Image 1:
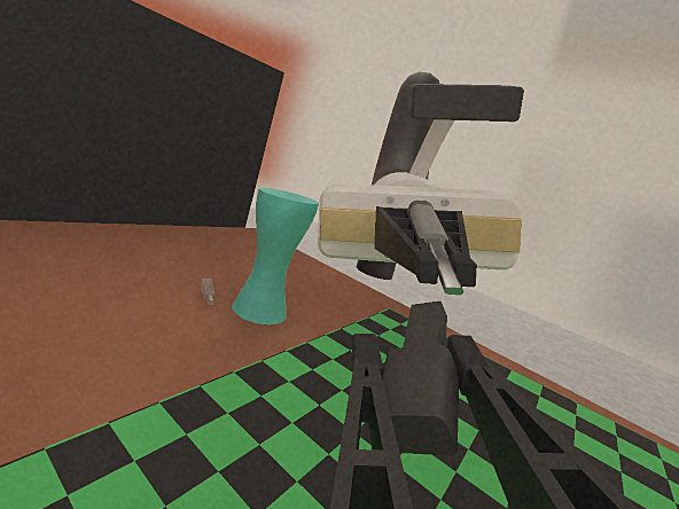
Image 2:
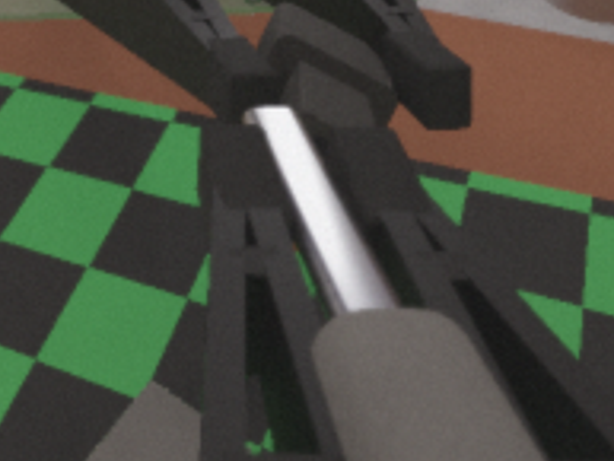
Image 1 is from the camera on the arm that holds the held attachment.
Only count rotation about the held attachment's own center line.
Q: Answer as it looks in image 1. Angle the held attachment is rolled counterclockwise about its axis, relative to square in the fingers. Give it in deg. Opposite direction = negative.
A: 26

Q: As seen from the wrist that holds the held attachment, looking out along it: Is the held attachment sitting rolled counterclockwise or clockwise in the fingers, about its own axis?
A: Counterclockwise

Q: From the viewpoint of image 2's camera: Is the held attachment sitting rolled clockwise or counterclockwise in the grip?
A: Clockwise
